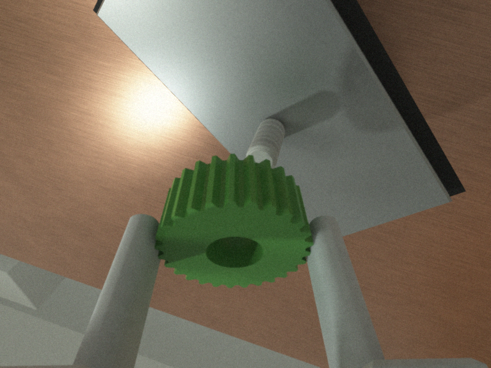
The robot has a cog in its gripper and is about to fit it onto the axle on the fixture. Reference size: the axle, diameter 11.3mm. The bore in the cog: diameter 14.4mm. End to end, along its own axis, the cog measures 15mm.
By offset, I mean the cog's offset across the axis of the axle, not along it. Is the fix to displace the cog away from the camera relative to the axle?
No
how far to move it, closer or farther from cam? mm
closer, 2 mm
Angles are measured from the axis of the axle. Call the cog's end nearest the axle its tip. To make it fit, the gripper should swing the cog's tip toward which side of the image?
Right
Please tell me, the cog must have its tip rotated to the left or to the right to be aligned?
To the right.
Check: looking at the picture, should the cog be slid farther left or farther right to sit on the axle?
Farther right
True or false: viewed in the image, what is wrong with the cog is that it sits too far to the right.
False
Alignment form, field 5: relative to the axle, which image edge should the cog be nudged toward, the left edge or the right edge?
Right edge
